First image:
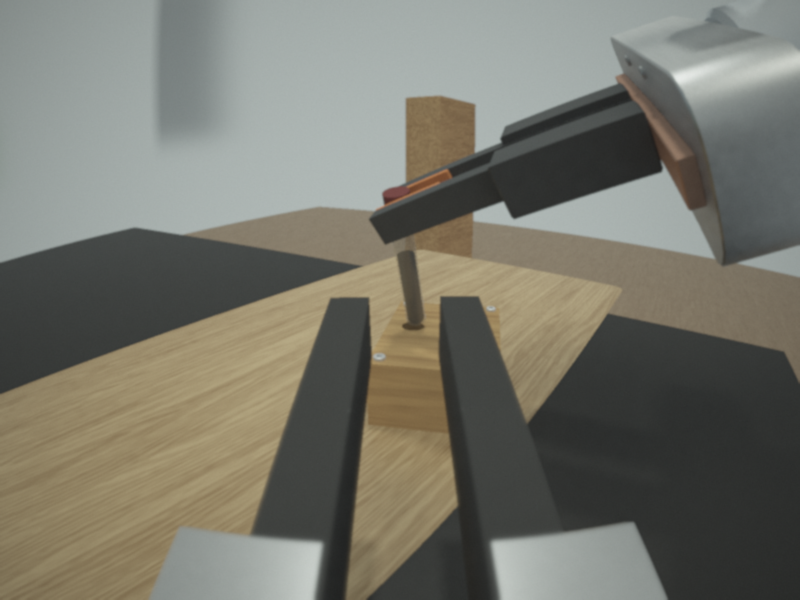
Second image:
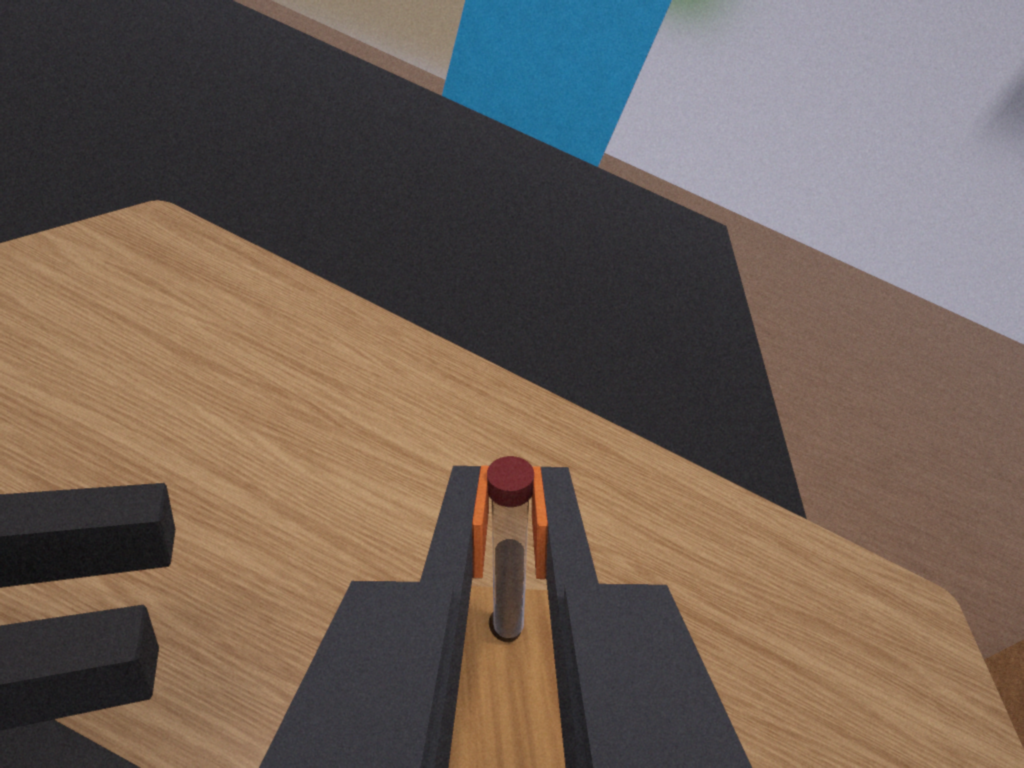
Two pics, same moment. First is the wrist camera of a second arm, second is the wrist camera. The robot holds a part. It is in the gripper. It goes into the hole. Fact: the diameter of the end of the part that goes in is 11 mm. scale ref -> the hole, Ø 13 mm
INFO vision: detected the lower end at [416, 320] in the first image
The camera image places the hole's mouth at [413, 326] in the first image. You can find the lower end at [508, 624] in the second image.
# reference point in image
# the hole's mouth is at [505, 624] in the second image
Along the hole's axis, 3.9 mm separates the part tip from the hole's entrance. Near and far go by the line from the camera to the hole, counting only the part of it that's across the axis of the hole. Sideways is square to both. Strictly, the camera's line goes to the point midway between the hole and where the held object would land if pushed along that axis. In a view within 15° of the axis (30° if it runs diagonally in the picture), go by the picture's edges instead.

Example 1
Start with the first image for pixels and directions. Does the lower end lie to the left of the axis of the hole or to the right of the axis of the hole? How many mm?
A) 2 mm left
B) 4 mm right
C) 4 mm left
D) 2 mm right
D

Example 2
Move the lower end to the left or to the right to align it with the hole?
Left

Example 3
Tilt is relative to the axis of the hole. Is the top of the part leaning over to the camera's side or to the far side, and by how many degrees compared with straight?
To the camera's side, 18 degrees.

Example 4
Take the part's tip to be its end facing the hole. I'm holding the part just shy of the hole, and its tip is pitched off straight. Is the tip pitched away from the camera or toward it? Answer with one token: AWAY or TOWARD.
AWAY

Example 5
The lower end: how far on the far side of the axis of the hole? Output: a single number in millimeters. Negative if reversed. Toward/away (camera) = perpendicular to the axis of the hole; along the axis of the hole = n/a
-1

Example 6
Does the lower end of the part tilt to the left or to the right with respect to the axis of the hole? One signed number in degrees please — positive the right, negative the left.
7

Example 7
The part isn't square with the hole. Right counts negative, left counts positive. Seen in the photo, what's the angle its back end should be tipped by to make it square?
-7°
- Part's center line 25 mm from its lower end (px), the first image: [410, 284]
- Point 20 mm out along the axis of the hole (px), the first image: [413, 293]
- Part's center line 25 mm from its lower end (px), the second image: [509, 585]
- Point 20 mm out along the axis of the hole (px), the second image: [524, 597]
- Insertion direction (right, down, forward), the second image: [-0.34, 0.73, 0.59]
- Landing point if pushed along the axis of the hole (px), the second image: [505, 629]
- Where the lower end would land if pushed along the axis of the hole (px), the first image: [416, 326]
